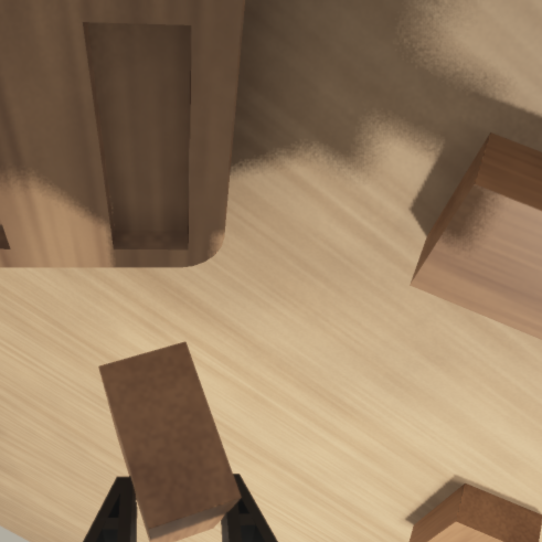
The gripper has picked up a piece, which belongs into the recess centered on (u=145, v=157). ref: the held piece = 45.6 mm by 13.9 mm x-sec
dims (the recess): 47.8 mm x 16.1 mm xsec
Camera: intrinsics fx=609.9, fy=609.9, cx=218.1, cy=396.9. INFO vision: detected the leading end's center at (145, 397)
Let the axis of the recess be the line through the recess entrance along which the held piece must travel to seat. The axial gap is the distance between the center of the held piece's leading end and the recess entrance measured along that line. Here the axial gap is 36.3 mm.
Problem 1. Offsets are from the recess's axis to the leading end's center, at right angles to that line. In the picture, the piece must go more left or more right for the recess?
More left

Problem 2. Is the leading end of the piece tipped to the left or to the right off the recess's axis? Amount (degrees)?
18° left

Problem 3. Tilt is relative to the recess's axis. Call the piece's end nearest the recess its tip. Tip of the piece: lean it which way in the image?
Right

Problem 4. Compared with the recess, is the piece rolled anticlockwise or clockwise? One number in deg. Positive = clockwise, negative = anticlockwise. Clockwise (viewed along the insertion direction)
0

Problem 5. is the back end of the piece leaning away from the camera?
yes

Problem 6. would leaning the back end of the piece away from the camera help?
no

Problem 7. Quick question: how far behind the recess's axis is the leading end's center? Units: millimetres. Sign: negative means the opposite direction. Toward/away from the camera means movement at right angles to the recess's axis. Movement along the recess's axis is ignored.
25

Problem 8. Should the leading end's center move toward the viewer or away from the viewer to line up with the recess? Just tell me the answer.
toward

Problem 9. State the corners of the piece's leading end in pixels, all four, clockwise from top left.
(98, 365), (185, 341), (177, 419), (117, 437)

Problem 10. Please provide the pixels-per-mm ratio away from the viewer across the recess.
4.5

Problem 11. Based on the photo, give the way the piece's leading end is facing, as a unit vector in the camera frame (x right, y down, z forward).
[-0.33, -0.91, 0.25]

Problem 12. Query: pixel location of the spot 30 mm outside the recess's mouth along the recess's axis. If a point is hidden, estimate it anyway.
(143, 286)

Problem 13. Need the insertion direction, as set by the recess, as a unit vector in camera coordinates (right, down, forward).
[-0.05, -0.87, 0.49]

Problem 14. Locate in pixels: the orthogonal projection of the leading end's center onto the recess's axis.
(142, 319)

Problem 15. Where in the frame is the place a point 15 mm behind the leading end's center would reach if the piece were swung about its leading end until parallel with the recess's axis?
(144, 472)

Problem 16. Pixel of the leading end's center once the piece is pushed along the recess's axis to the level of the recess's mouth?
(147, 252)
